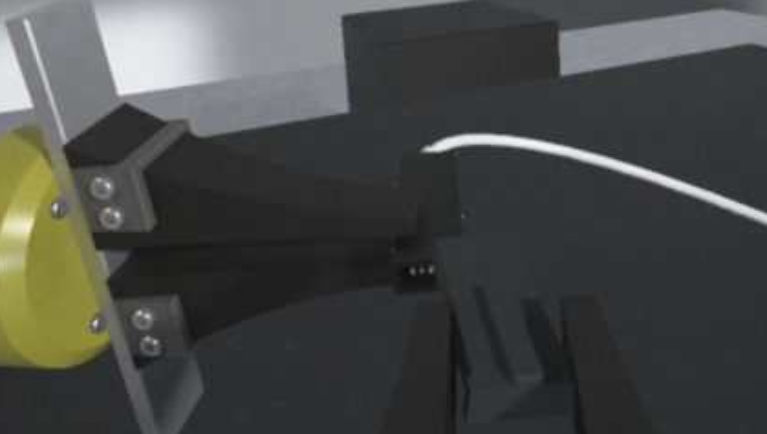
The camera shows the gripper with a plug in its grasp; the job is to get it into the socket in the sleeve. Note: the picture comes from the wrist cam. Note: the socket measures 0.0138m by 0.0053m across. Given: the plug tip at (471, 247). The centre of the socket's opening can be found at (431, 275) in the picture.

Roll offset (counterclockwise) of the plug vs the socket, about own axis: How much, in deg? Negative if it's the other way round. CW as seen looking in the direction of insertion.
-11.3

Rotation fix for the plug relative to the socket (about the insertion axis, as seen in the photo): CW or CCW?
CCW

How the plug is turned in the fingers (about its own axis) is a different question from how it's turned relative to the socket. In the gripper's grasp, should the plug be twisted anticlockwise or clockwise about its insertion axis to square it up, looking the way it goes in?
Anticlockwise

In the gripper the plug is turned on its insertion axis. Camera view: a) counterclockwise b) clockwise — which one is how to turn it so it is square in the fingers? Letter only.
a

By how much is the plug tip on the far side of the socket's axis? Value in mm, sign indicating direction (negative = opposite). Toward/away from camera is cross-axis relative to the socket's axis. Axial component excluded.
-26.6

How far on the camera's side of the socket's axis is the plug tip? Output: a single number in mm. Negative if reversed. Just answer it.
26.6

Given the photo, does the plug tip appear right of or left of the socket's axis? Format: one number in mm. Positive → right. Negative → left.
8.0

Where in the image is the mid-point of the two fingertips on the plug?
(507, 324)

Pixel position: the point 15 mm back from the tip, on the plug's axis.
(494, 313)

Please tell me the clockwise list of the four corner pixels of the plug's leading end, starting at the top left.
(435, 236), (510, 235), (506, 258), (432, 260)

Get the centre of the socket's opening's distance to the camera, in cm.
14.8 cm

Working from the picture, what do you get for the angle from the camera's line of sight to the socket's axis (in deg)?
40.5°

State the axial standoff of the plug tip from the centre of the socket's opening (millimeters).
25.3 mm

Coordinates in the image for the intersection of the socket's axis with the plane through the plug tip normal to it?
(432, 375)
